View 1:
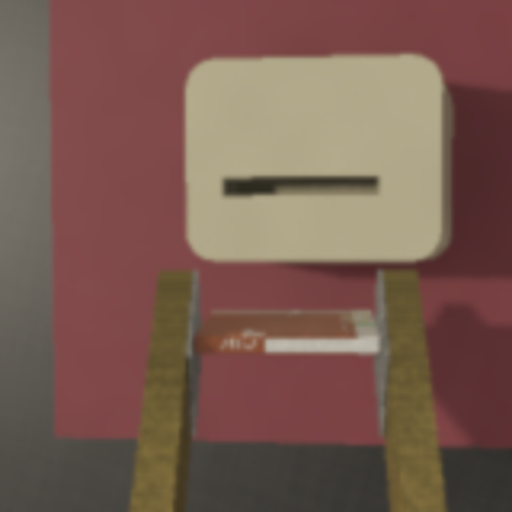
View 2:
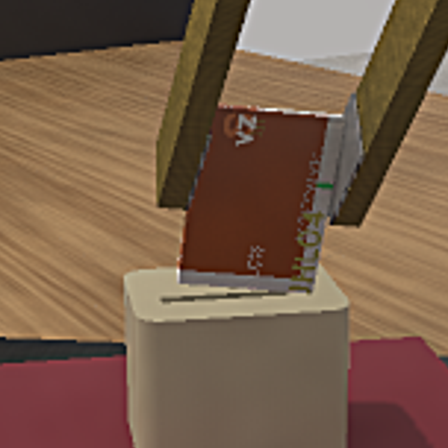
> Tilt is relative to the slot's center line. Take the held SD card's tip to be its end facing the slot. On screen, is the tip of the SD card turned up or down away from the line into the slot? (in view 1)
up
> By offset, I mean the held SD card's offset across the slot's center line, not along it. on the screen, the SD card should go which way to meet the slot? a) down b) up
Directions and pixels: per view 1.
b
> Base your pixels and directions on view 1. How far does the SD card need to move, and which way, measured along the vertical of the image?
20.1 mm toward the top
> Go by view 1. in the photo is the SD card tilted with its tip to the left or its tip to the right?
left
